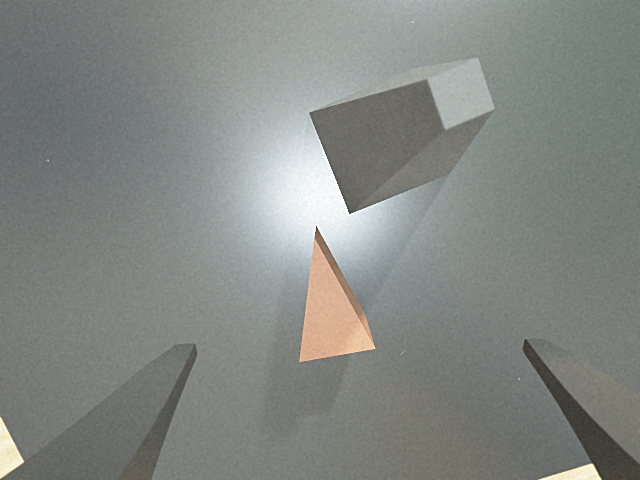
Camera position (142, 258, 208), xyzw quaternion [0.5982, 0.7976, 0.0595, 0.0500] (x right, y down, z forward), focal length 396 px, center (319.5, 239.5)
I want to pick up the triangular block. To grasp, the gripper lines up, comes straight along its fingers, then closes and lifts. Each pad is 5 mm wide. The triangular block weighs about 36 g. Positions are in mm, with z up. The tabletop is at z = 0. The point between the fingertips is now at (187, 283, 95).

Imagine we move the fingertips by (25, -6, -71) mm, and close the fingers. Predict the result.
It's held firmly, and lifts cleanly.

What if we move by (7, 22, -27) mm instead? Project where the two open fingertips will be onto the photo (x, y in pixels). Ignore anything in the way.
(270, 349) and (534, 345)

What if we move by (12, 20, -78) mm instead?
(278, 315) and (474, 312)

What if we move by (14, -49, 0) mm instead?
(31, 346) and (356, 342)

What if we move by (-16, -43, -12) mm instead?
(90, 253) and (396, 248)

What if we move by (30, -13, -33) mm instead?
(172, 373) and (422, 370)

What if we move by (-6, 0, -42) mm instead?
(232, 290) and (477, 286)
